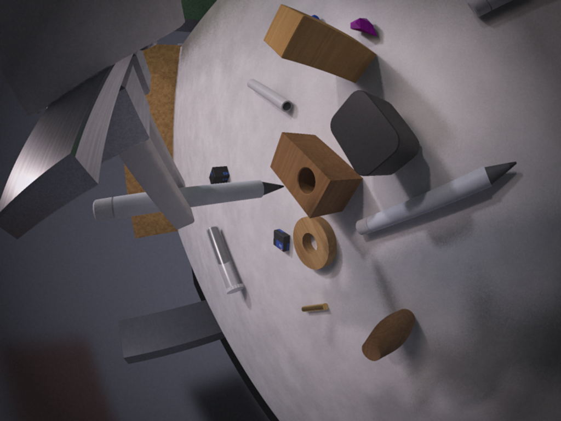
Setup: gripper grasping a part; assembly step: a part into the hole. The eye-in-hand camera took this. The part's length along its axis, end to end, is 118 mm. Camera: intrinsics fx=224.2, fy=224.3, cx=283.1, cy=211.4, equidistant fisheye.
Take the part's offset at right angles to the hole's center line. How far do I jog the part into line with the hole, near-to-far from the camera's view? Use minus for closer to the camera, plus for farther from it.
-3 mm

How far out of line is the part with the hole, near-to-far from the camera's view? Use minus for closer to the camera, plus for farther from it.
+3 mm

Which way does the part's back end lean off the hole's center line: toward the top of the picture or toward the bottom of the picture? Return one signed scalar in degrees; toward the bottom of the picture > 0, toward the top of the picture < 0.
0
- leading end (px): (283, 186)
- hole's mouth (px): (305, 180)
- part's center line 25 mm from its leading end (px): (250, 189)
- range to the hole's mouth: 16.1 cm
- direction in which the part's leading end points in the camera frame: [0.82, -0.14, 0.55]
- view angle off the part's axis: 55°
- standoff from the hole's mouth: 18 mm
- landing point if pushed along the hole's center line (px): (303, 184)
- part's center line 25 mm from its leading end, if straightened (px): (250, 189)
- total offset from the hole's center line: 4 mm
